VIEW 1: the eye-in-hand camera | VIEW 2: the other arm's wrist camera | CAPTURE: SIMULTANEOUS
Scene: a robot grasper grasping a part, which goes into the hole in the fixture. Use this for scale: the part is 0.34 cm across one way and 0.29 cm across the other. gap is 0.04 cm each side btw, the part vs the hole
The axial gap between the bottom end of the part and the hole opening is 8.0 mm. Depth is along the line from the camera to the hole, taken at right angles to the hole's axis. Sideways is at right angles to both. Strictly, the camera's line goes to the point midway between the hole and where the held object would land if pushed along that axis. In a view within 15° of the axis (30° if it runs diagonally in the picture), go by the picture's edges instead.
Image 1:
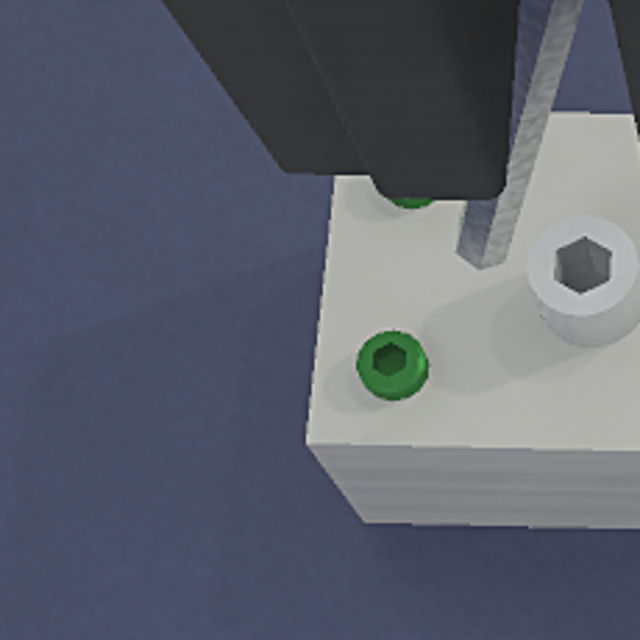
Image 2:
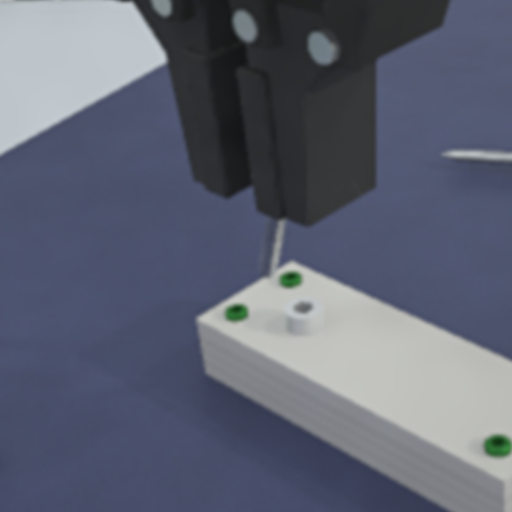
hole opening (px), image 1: [582, 265]
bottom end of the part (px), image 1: [480, 246]
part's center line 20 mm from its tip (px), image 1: [534, 46]
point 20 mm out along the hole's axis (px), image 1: [519, 59]
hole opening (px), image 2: [303, 307]
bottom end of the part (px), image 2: [266, 272]
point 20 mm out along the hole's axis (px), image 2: [292, 214]
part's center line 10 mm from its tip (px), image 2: [273, 235]
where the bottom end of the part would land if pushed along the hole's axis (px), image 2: [271, 308]
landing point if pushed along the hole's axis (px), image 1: [509, 315]
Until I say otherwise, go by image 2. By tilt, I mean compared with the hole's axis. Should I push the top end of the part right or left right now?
Left
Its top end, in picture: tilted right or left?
right
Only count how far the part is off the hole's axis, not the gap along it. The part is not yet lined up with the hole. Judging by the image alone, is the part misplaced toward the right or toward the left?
Toward the left
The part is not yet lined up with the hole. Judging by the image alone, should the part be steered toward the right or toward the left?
Toward the right
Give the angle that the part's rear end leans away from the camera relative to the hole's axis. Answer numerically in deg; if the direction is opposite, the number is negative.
-17
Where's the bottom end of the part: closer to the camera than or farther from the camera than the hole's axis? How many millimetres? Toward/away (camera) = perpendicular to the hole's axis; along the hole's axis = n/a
farther, 1.1 mm
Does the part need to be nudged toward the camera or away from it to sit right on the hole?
Toward it
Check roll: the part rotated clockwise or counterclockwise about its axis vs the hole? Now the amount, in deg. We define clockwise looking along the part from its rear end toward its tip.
counterclockwise, 1 degree
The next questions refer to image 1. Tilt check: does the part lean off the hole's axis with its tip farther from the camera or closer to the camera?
farther
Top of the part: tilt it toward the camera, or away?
Away
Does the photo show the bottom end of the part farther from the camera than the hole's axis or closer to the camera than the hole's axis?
closer
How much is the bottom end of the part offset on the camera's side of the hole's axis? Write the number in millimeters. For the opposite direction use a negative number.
1.8
